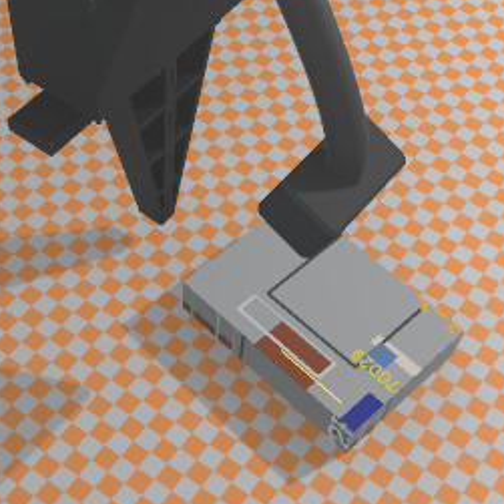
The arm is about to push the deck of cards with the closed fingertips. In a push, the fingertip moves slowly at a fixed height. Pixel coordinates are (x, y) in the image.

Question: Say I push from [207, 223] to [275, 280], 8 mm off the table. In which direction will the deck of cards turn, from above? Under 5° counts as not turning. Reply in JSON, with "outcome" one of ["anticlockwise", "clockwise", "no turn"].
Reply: {"outcome": "no turn"}
